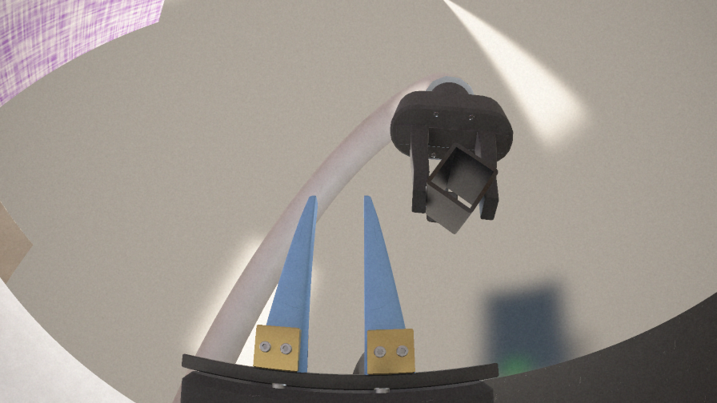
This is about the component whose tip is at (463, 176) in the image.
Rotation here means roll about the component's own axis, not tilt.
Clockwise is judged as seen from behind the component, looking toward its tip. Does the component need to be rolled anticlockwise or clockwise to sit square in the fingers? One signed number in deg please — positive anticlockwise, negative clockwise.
-30
